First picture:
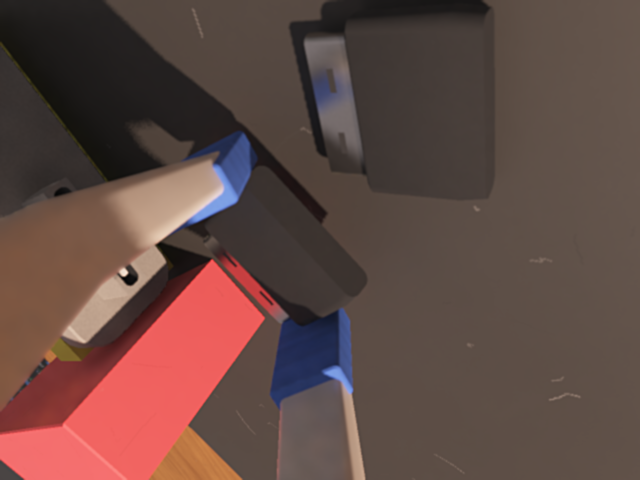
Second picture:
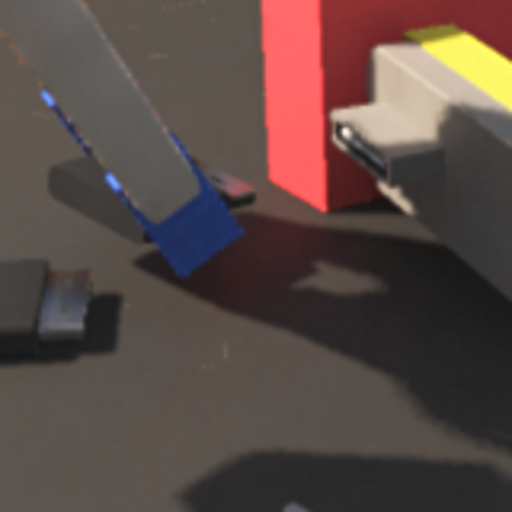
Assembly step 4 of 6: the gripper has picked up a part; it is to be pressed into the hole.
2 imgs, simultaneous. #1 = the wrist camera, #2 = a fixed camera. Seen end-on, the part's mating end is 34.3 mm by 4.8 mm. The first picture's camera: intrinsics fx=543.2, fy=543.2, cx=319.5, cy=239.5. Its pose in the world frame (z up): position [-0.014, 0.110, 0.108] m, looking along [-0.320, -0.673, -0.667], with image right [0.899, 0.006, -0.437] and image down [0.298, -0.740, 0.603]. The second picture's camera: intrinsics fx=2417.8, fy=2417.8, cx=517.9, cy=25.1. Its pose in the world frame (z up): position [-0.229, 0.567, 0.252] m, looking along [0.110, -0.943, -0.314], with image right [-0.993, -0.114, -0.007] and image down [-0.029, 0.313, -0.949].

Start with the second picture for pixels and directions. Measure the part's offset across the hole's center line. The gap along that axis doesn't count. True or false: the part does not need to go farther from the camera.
True
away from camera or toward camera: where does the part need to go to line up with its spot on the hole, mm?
toward camera, 33.7 mm
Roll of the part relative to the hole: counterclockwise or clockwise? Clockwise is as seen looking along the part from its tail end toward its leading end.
clockwise
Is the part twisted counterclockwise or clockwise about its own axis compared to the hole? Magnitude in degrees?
clockwise, 4°
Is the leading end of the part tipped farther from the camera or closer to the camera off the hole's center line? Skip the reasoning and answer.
farther
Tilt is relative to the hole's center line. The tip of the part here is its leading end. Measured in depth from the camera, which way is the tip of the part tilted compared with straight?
Away from the camera
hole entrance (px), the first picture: (98, 238)
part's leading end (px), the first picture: (246, 279)
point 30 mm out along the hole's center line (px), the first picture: (157, 220)
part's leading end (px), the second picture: (212, 175)
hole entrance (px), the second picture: (360, 149)
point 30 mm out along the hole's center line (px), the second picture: (248, 169)
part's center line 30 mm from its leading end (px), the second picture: (121, 198)
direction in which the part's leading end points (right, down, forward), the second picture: [0.68, -0.14, 0.72]
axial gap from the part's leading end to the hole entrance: 29.0 mm
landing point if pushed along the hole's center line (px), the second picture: (316, 157)
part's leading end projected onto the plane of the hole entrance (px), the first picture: (187, 288)
